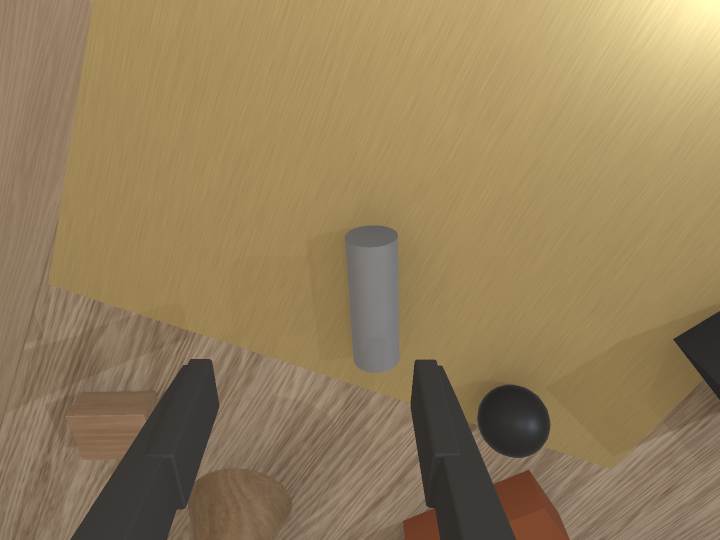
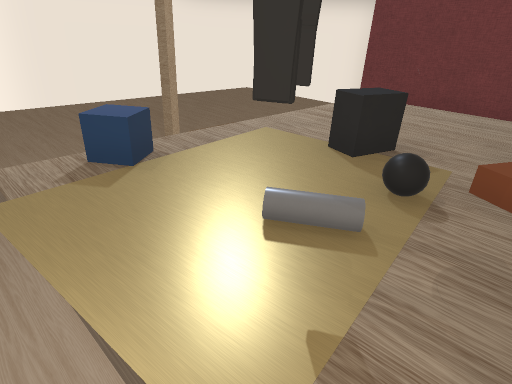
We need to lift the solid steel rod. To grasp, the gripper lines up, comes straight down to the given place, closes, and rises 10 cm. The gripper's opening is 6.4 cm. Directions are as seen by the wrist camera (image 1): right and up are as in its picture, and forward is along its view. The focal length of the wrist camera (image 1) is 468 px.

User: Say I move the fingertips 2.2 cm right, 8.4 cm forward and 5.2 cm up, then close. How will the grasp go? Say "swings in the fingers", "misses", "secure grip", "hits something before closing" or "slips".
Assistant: secure grip
